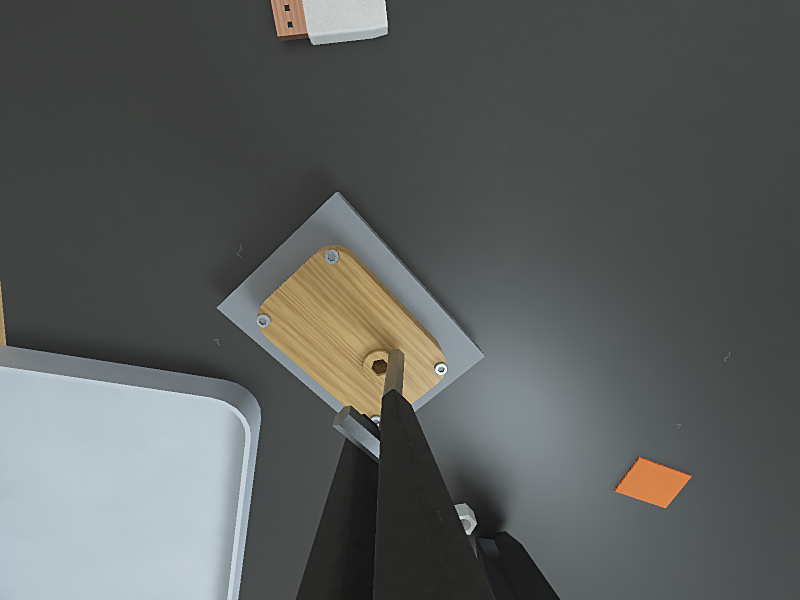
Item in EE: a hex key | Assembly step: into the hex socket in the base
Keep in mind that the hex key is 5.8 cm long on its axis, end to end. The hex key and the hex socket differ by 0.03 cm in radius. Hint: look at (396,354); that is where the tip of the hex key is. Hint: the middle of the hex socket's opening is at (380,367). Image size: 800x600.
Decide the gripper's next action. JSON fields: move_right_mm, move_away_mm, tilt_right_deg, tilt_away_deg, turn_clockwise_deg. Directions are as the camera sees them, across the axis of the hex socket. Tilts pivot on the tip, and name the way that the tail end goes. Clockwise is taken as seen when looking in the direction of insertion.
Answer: {"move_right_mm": -7.7, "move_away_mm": 5.9, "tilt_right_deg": 6, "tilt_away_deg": -6, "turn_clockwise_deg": 0}
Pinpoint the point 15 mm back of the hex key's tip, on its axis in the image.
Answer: (394,375)
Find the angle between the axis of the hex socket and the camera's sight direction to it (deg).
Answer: 29
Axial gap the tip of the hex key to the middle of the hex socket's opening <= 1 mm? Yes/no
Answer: Yes
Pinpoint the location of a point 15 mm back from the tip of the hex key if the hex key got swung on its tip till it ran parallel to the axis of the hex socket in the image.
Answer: (398,371)
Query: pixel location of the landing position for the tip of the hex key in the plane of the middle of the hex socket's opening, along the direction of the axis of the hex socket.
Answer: (396,354)
